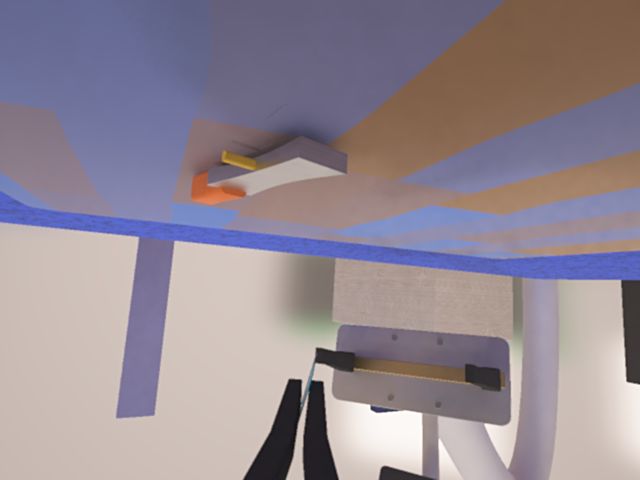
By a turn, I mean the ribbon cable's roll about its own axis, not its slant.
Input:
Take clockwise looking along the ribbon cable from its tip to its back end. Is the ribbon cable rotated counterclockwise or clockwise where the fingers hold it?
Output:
counterclockwise
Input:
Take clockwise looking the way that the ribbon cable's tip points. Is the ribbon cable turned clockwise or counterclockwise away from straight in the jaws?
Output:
clockwise
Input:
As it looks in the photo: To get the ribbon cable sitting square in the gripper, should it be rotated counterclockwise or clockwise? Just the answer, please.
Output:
counterclockwise
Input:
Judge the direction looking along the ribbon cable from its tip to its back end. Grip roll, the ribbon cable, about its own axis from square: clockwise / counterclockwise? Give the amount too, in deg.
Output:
counterclockwise, 14 deg
